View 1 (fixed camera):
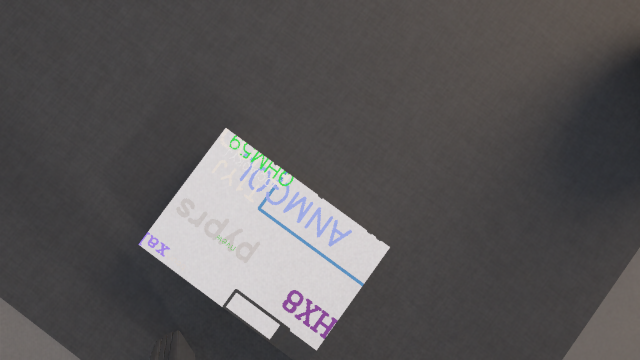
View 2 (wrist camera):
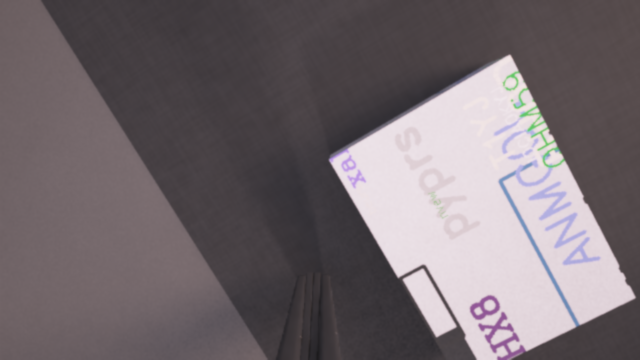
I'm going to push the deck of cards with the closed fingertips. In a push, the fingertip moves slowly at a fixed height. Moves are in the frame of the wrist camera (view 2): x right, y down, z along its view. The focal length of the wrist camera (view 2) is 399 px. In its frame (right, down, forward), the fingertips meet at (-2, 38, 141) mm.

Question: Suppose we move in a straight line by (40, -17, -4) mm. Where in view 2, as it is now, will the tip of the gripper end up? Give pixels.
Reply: (431, 239)

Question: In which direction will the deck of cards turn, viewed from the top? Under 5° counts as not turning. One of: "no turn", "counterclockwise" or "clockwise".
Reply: no turn

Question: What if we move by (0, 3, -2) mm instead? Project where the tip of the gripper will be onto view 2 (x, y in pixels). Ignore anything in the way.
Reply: (314, 297)

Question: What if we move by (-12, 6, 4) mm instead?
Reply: (281, 300)

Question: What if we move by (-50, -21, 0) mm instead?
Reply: (172, 227)

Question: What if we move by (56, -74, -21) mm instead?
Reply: (501, 59)
